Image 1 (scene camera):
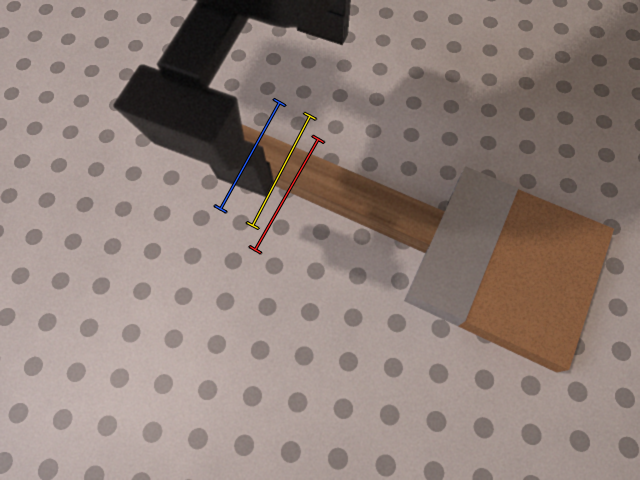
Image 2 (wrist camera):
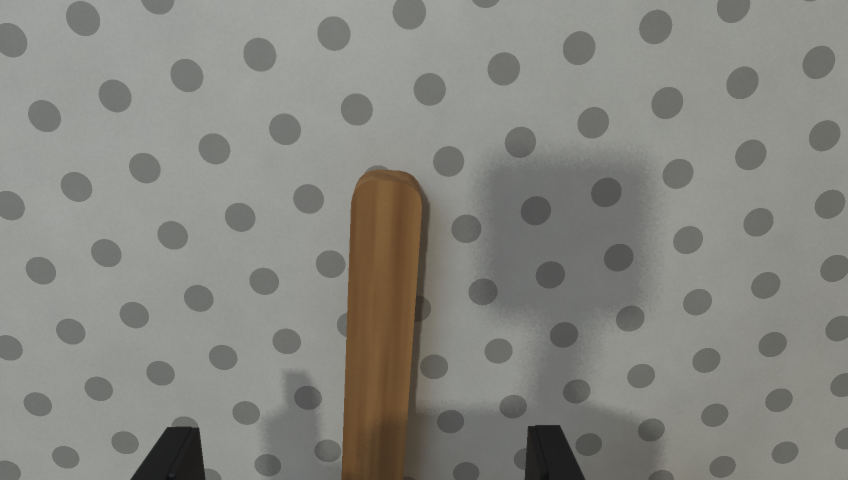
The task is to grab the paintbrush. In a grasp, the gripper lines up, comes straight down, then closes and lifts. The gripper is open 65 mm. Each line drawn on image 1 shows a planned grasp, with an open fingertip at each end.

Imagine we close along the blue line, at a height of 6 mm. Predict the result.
It's held firmly, and lifts cleanly.
